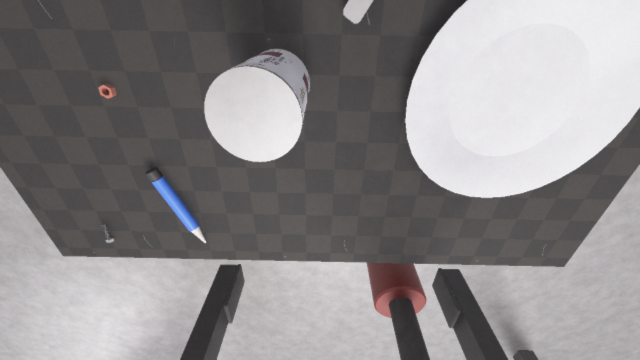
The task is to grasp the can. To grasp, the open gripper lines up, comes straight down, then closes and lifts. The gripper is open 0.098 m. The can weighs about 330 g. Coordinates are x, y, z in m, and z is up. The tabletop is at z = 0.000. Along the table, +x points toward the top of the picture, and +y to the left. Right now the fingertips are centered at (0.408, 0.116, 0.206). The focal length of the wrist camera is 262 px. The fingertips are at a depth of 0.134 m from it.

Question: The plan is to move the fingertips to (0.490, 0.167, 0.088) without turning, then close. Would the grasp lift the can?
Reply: No.

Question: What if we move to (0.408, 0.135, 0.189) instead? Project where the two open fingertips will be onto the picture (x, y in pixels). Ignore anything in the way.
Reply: (219, 247) and (391, 250)

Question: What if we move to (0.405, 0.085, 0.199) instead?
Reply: (305, 266) and (486, 269)
